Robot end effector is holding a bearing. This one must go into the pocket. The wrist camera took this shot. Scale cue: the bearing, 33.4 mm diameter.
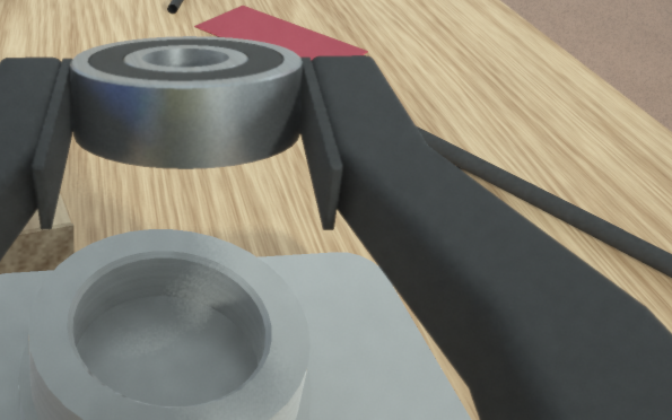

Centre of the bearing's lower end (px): (186, 129)
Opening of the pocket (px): (169, 320)
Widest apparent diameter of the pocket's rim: 194 px
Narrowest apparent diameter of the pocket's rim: 146 px
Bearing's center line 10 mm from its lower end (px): (185, 63)
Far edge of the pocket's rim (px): (175, 254)
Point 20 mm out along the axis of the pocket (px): (177, 230)
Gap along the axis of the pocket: 39.4 mm
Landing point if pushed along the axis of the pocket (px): (169, 320)
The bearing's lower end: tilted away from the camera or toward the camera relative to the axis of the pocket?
Toward
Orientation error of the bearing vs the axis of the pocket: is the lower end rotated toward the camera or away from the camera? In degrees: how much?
Toward, 14°
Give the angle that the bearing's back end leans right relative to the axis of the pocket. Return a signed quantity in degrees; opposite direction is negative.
-5
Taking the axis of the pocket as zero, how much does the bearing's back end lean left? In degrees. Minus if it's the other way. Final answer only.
+5
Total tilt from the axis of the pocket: 15°
